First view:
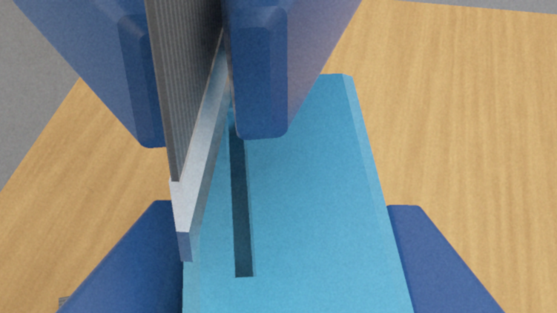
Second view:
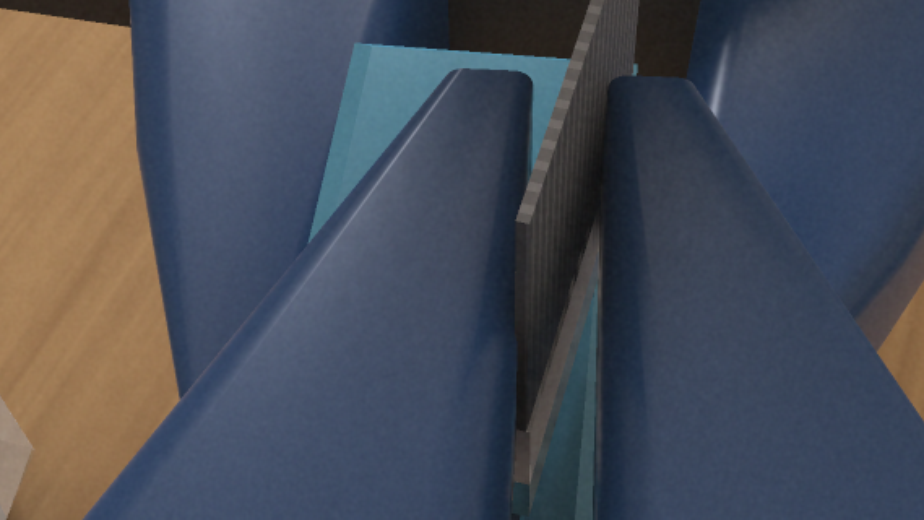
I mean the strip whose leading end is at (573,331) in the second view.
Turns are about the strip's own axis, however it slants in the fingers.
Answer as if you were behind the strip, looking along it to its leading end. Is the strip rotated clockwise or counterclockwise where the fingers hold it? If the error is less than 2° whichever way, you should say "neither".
clockwise
